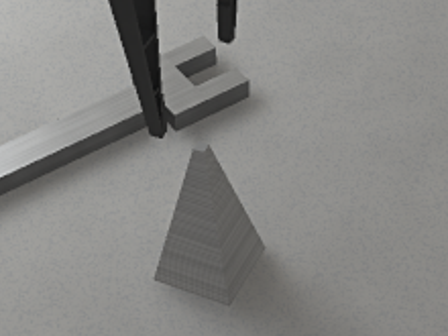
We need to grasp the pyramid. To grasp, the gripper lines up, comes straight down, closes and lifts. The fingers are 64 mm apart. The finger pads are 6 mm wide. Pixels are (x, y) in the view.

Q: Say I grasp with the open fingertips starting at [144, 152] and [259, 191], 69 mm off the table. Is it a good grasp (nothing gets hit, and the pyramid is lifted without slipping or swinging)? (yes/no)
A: yes
